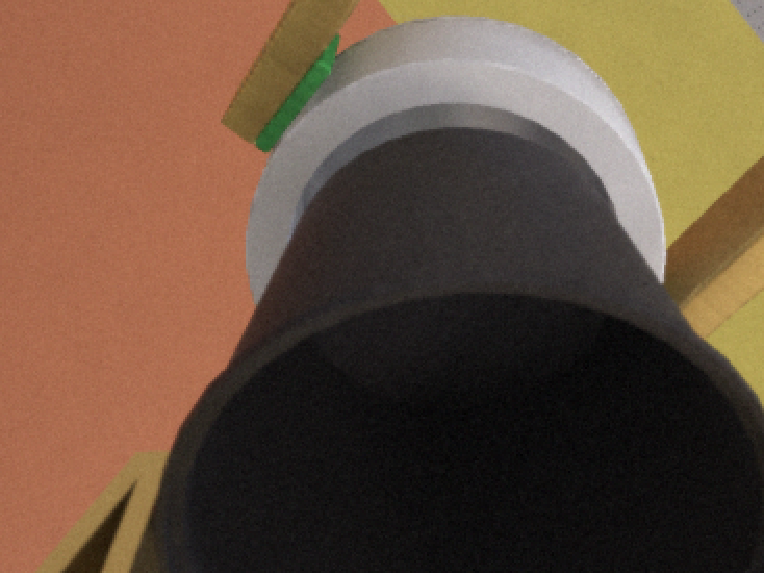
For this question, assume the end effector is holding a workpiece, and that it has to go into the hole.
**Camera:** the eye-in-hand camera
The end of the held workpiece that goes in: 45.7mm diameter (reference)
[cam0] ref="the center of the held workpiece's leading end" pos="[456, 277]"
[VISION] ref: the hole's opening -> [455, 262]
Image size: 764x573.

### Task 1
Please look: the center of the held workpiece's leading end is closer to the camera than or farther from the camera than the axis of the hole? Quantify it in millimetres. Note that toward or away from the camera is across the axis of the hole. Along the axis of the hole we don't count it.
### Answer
3 mm closer

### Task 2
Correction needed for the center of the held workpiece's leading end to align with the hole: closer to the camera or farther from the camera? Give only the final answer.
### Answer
farther

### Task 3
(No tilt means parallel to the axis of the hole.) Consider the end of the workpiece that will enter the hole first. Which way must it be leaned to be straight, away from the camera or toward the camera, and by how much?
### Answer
Away from the camera, 7°

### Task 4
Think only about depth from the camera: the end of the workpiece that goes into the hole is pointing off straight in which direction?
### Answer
Toward the camera

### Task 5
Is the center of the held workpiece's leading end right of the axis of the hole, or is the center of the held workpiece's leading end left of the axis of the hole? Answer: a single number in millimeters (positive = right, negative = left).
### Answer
0

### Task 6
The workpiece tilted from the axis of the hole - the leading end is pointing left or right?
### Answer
left
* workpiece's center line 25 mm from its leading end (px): [464, 391]
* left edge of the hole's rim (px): [287, 259]
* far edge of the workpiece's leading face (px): [452, 409]
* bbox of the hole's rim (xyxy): [287, 103, 622, 406]
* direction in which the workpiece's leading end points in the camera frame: [-0.04, -0.50, 0.87]
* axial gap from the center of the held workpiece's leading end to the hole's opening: 11 mm
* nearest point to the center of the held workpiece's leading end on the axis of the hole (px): [454, 297]
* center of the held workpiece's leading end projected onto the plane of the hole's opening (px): [456, 243]
